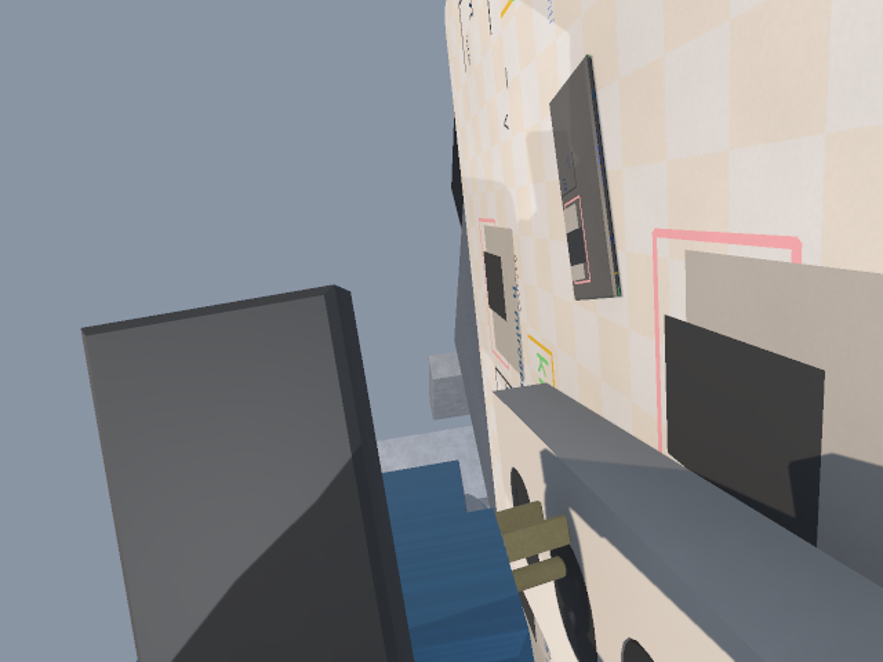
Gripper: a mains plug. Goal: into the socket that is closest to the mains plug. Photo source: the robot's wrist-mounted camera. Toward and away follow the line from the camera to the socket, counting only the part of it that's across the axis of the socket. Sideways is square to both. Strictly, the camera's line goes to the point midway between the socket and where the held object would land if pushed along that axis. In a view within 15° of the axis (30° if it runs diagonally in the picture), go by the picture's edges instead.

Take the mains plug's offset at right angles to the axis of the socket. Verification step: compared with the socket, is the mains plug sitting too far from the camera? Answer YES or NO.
NO
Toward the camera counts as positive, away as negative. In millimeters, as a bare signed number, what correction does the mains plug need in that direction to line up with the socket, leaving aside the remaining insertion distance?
-7.5
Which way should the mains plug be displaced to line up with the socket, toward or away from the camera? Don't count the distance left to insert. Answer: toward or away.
away
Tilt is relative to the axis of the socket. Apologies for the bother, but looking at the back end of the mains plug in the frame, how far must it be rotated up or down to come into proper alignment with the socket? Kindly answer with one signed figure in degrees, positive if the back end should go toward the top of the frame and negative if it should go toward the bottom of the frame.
+6°
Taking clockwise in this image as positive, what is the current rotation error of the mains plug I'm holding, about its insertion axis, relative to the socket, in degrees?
-6°
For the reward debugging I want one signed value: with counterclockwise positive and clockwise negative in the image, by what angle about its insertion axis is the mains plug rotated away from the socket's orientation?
6°
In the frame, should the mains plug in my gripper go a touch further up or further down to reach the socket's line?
down
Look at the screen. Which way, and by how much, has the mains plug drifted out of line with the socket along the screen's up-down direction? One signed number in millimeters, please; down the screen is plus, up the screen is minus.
-12.8 mm
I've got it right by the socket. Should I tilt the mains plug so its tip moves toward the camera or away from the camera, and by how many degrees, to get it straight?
Tip toward the camera, 9°
